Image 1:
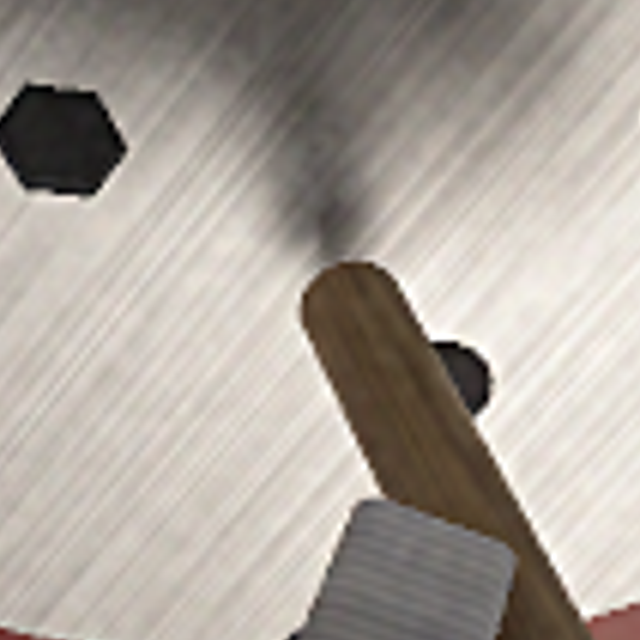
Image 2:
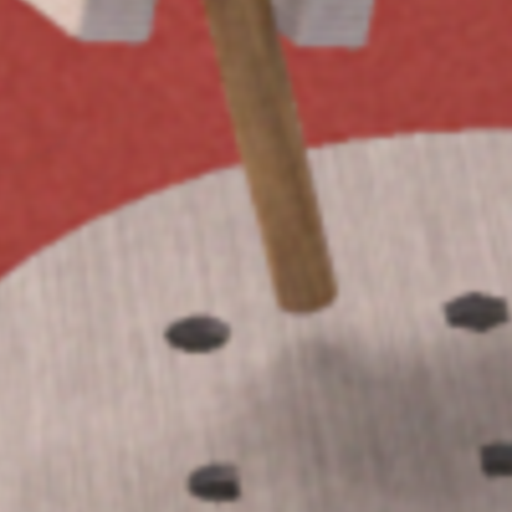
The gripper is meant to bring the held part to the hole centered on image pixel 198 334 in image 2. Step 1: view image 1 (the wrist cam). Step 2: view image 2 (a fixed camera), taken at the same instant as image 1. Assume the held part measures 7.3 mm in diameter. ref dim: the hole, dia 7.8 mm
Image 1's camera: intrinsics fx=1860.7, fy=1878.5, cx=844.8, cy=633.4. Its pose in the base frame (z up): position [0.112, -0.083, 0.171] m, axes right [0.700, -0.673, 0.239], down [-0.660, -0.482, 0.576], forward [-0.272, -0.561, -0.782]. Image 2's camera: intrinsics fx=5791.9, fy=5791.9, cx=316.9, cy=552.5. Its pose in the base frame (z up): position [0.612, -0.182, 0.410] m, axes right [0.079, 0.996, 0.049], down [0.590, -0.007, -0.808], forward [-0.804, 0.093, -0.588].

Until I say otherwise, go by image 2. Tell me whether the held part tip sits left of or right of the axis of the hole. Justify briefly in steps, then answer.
Leading end at [307, 294], hole at [198, 334]
Gap along the axis ≈ 7.0 mm
Pushed straight in, it lands at [308, 345]
Its miss has a component of 110.1 px right
Scale that way ≈ 8.74 px/mm
Offset = 110.1 / 8.74 = 12.6 mm
Answer: Right
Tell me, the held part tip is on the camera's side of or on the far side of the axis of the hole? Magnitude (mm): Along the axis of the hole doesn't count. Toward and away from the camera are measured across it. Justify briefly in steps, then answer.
Image 2: leading end at [307, 294], hole at [198, 334]
Image 1: leading end at [351, 307], hole at [443, 385]
Let g be the gap along the axis, d the offset away from image 2's camera, and s the offset to the right in image 2
s ≈ 12.6 mm
In image 2 it looks 3.9 mm out along the axis: 0.83 g + 0.56 d - 0.01 s = 3.9
In image 1 it looks -4.8 mm across the axis (right is positive): -0.81 d - 0.59 s = -4.8
Solving: g = 7.0 mm, d = -3.3 mm
Answer: Camera's side, 3.3 mm
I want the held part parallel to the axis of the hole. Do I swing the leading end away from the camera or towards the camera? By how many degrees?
Towards, 4°
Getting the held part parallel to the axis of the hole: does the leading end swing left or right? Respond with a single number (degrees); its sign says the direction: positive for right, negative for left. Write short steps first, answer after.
Leading end at [307, 294]
30 mm back along its center line: [257, 84]
If it were straight, that would be at [299, 68]
The difference has a component of 43.1 px left
At about 9.07 px/mm, that's 43.1 / 9.07 = 4.8 mm
Its tail end leans asin(4.8 / 30) = 9° that way, so its leading end points right
Answer: -9
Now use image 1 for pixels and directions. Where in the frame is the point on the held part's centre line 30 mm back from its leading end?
[485, 568]
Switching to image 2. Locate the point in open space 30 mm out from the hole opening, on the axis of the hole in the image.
[187, 111]
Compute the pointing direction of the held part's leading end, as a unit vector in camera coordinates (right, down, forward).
[0.18, 0.74, 0.64]
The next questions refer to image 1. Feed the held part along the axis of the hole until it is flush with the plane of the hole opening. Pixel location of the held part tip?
[342, 260]
